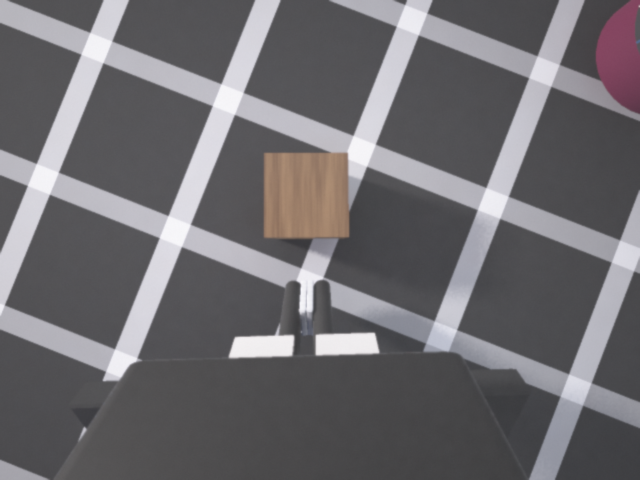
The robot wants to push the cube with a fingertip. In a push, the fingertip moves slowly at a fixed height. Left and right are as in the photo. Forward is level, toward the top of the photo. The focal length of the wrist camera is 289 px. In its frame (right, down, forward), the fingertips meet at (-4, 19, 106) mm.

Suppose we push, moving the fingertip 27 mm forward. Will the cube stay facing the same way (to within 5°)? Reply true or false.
true

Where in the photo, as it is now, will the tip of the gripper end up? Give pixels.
(308, 217)

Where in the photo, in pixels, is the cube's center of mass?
(308, 201)

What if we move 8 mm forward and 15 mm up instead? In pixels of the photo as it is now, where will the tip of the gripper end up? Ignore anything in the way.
(306, 274)

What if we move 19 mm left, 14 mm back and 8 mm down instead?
(260, 325)

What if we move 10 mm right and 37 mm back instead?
(335, 393)
